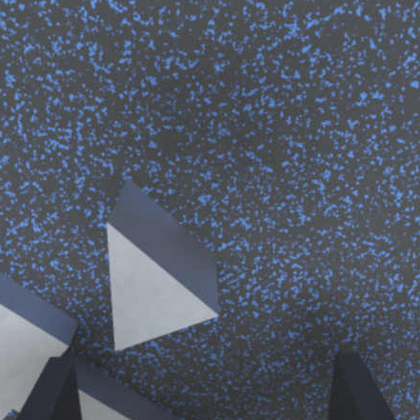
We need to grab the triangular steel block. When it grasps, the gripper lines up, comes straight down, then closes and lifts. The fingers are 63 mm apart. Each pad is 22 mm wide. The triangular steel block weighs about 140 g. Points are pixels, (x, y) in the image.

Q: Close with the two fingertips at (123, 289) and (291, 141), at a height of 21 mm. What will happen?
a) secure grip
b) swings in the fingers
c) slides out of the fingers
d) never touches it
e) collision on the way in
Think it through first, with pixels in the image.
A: Way in: a finger hits the triangular steel block at (127, 345).
Answer: e
